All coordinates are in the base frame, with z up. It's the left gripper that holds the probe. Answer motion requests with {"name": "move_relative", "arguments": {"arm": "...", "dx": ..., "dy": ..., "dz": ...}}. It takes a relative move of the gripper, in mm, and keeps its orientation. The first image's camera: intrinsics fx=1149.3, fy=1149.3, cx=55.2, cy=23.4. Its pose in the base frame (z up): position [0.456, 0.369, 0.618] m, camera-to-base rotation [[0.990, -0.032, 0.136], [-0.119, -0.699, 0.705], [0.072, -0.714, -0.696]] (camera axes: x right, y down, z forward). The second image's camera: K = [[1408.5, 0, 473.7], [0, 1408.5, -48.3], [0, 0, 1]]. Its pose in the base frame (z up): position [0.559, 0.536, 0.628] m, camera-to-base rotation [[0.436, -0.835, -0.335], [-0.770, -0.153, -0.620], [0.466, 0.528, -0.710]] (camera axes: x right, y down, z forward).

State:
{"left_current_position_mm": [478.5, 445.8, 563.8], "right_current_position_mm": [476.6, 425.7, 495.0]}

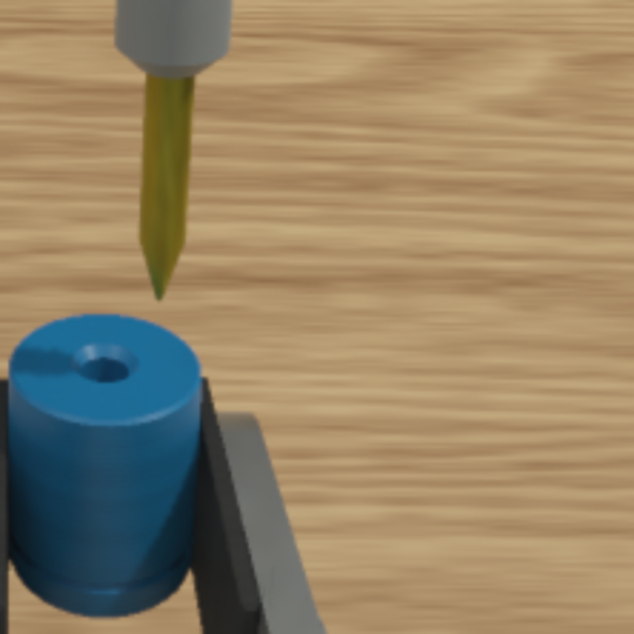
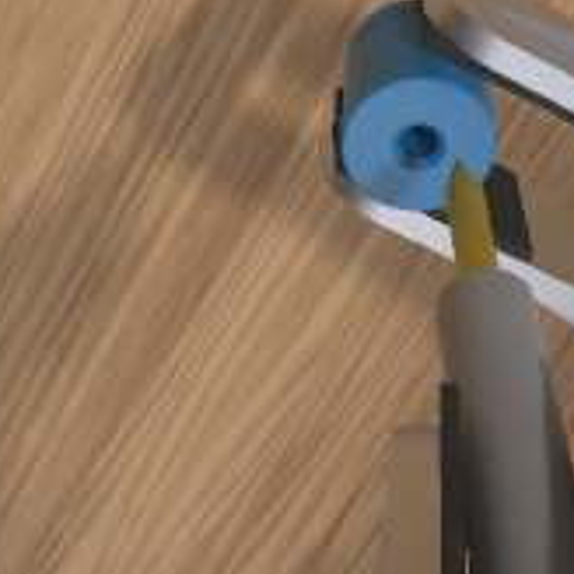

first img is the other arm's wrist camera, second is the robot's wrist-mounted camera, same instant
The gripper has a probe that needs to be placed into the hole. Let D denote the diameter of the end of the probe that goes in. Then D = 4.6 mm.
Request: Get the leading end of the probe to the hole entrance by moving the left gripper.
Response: {"name": "move_relative", "arguments": {"arm": "left", "dx": -4.8, "dy": -1.6, "dz": -8.8}}

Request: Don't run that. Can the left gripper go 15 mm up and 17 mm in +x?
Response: {"name": "move_relative", "arguments": {"arm": "left", "dx": 17.0, "dy": 0.0, "dz": 15.0}}
